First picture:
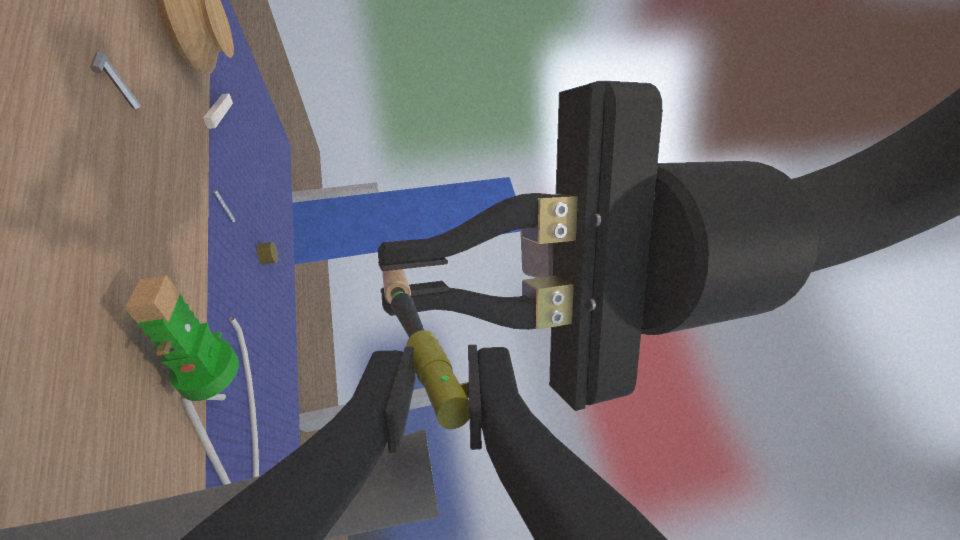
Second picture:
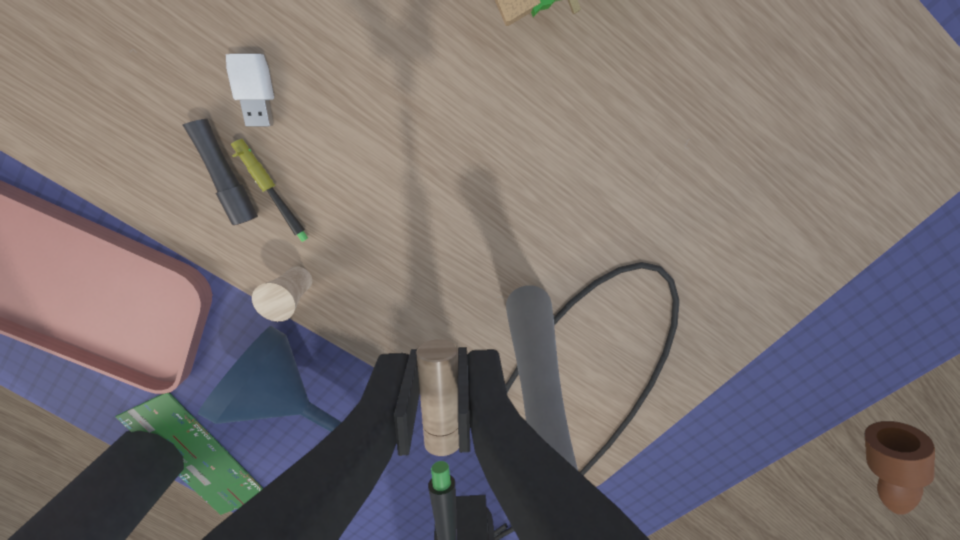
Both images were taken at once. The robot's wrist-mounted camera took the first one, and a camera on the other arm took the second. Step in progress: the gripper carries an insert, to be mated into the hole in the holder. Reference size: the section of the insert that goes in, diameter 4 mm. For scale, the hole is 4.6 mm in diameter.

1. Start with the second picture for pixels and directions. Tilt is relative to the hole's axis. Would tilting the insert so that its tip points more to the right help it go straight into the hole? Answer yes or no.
yes

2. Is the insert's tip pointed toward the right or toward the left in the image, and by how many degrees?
Toward the left, 2°

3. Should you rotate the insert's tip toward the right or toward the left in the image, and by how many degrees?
Toward the right, 2°

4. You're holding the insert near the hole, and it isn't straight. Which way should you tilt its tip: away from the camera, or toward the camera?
toward

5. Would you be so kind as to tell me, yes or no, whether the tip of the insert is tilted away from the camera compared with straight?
Yes

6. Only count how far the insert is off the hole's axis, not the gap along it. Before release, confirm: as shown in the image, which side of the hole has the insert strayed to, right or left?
Left

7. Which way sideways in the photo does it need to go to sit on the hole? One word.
right

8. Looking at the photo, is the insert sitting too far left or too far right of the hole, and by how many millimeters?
Too far left, 1 mm
